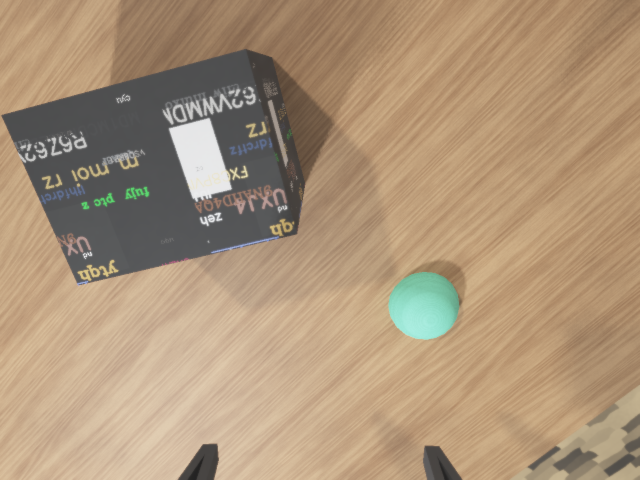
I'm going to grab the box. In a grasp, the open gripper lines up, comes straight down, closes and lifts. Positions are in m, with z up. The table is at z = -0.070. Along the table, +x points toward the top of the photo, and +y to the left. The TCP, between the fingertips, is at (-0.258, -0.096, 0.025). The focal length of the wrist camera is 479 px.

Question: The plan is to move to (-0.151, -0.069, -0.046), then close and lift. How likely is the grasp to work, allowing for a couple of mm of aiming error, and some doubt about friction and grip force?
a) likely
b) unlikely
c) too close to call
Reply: b

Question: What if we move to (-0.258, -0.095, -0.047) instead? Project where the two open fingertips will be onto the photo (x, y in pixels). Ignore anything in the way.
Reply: (248, 325) and (385, 326)

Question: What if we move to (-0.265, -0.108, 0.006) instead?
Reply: (265, 426) and (444, 427)

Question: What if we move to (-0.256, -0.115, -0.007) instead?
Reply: (289, 376) and (458, 377)

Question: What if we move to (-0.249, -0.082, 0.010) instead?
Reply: (180, 392) and (369, 393)

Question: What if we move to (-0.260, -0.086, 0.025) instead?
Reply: (181, 457) and (386, 459)

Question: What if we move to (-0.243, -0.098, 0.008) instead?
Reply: (230, 370) and (420, 372)
